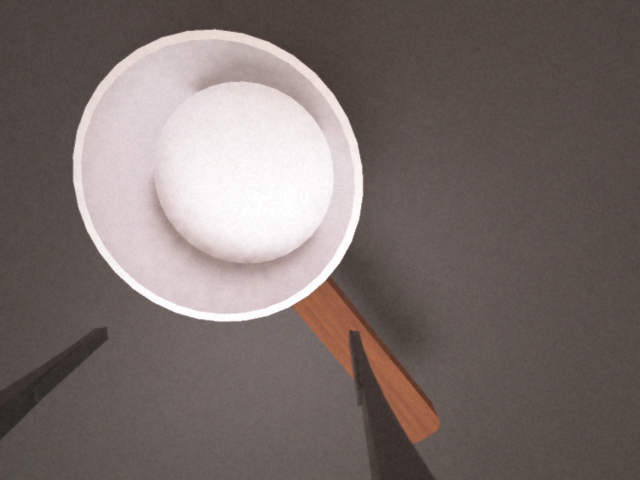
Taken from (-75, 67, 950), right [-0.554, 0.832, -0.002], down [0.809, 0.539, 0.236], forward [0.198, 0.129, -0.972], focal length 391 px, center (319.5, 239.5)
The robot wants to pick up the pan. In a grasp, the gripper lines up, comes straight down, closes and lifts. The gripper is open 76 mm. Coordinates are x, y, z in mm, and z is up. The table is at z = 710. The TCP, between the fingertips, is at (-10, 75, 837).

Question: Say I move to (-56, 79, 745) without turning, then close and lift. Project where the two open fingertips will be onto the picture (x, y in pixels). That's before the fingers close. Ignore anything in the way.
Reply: (246, 188) and (392, 189)

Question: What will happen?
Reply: It's held firmly, and lifts cleanly.

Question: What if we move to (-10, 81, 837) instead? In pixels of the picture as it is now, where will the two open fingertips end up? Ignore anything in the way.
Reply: (123, 341) and (363, 344)
